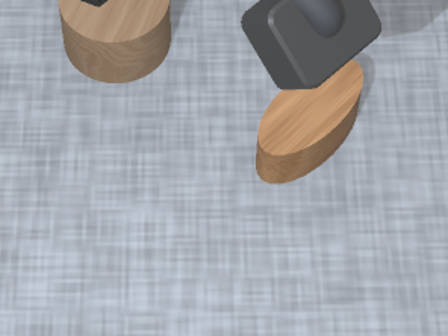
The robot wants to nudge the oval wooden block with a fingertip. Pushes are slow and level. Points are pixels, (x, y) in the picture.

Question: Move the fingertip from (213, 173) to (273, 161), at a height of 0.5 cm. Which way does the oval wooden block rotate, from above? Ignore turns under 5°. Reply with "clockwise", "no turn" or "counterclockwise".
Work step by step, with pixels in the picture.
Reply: In the picture, it goes mostly right.
The center of mass is at (309, 120). Projected to the push's height, it's at (307, 130).
The push's line passes below the center of mass.
Pushing right, below the center of mass, turns it counterclockwise.
Answer: counterclockwise
